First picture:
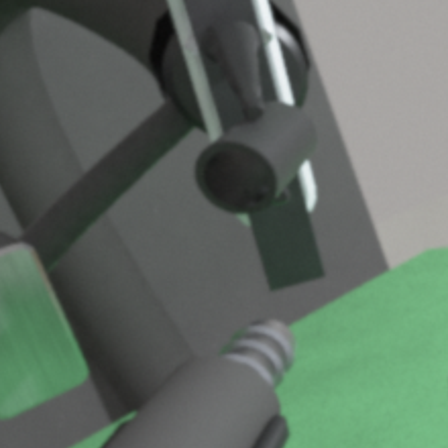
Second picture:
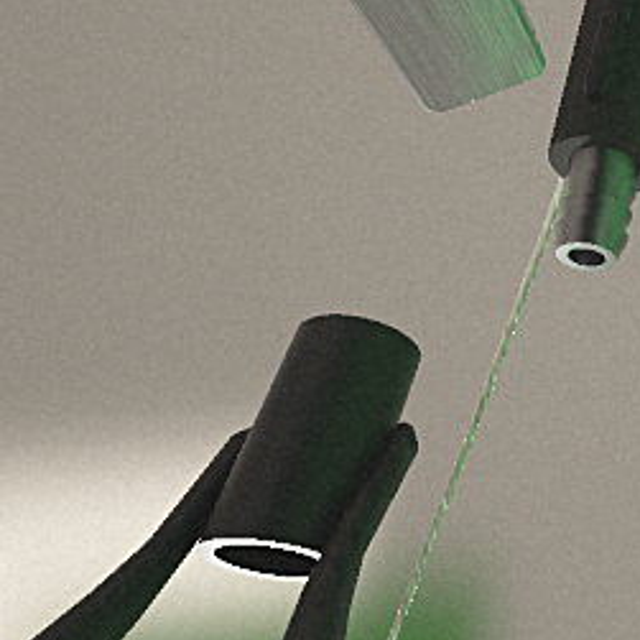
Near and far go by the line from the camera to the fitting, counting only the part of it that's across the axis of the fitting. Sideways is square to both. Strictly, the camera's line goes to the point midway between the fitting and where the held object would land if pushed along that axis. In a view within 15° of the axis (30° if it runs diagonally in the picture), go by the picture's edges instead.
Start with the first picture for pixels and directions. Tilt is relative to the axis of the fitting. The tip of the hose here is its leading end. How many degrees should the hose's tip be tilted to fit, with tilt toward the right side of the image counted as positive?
-4°
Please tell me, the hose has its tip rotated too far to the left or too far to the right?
Too far to the right.
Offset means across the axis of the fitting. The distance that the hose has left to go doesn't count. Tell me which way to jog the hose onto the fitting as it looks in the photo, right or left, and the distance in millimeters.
Right, 24.8 millimeters
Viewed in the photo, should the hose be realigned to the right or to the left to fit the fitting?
Right
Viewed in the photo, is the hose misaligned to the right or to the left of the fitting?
Left
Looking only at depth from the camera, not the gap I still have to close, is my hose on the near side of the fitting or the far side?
It's on the near side.
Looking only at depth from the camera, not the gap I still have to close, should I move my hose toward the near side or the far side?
Toward the far side.
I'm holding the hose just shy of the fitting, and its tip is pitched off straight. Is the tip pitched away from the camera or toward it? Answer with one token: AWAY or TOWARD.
TOWARD
